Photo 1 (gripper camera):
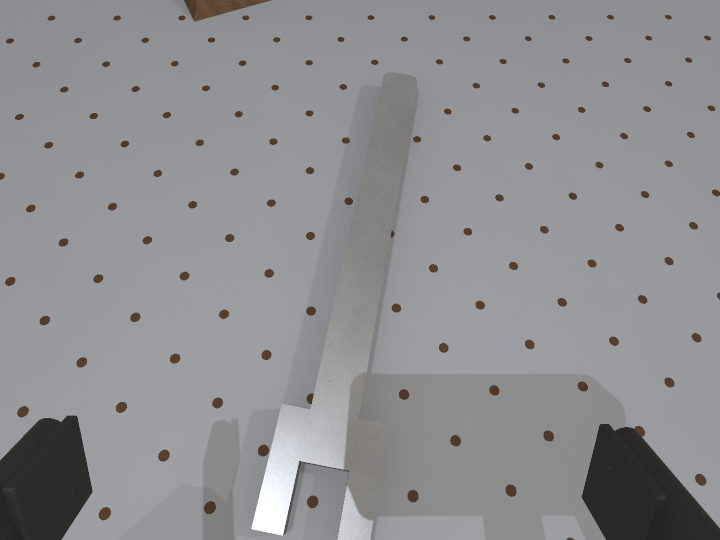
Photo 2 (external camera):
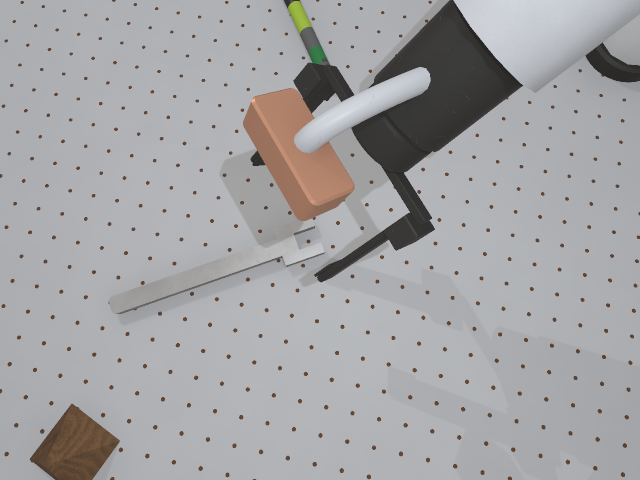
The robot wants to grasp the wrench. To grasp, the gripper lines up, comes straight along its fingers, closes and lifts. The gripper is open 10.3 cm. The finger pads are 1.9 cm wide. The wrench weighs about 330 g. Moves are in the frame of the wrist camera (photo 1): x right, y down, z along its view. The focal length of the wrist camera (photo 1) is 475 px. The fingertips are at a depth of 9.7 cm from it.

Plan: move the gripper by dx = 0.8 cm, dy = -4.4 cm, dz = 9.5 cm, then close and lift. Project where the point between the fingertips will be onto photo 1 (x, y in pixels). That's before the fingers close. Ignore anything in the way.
(370, 257)

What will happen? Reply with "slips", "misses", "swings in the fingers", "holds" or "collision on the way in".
holds
